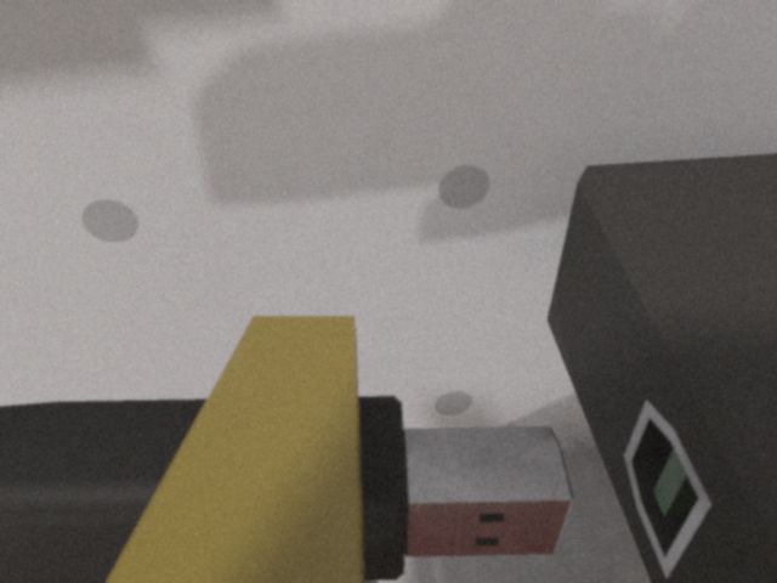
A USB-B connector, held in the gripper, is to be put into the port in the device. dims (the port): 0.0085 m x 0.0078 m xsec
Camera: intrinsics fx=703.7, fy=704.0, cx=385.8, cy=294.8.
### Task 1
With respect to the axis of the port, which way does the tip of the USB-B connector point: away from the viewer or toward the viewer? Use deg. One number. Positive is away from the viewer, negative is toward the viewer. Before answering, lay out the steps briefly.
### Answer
If it were straight, the USB-B connector would be seen about 74° from end-on
It's seen about 76° from end-on
Its rear end leans 76 - 74 = 2° away from the viewer, so its tip points toward the viewer
Answer: -2

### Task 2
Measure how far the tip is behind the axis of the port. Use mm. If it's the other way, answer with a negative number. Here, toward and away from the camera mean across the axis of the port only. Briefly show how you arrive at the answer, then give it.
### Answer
Tip at (555, 485), port at (659, 482)
Gap along the axis ≈ 7.0 mm
Pushed straight in, it lands at (641, 476)
Its miss has a component of 17.0 px away from the viewer
Scale that way ≈ 5.42 px/mm
Offset = 17.0 / 5.42 = 3.1 mm
Answer: +3.1

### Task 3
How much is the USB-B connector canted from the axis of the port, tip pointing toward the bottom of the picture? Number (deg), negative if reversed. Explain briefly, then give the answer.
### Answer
Tip at (555, 485)
30 mm back along its center line: (171, 492)
If it were straight, that would be at (165, 525)
The difference has a component of 33.1 px toward the top of the picture
At about 13.63 px/mm, that's 33.1 / 13.63 = 2.4 mm
Its rear end leans asin(2.4 / 30) = 5° that way, so its tip points toward the bottom of the picture
Answer: +5

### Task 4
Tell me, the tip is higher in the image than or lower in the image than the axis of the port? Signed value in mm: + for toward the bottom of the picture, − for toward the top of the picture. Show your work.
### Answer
Tip at (555, 485), port at (659, 482)
Gap along the axis ≈ 7.0 mm
Pushed straight in, it lands at (641, 476)
Its miss has a component of 7.8 px toward the top of the picture
Scale that way ≈ 13.61 px/mm
Offset = 7.8 / 13.61 = 0.6 mm
Answer: -0.6
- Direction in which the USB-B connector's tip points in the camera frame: [1.00, -0.01, 0.02]
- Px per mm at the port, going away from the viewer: 5.8
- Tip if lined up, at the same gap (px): (569, 492)
